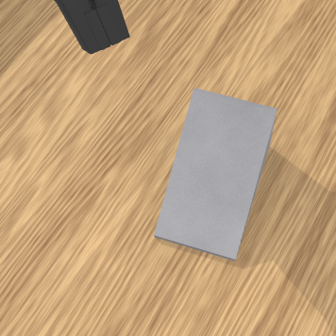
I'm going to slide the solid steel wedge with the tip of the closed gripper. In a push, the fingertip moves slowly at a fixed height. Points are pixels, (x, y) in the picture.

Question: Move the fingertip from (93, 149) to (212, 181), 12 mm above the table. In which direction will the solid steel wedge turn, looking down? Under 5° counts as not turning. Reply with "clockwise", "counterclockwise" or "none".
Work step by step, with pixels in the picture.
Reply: In the picture, it goes mostly right.
The center of mass is at (220, 162).
The push's line passes below the center of mass.
Pushing right, below the center of mass, turns it counterclockwise.
Answer: counterclockwise
